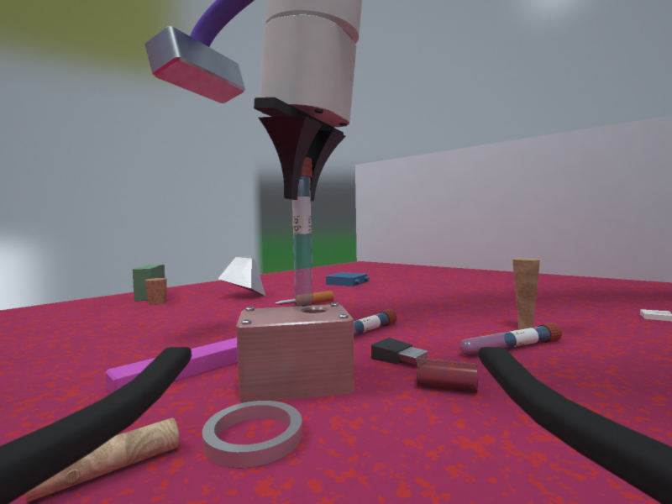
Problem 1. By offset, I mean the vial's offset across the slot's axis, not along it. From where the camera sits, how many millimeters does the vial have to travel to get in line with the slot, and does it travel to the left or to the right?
6.5 mm, to the right
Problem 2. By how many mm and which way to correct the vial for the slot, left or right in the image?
6.5 mm right
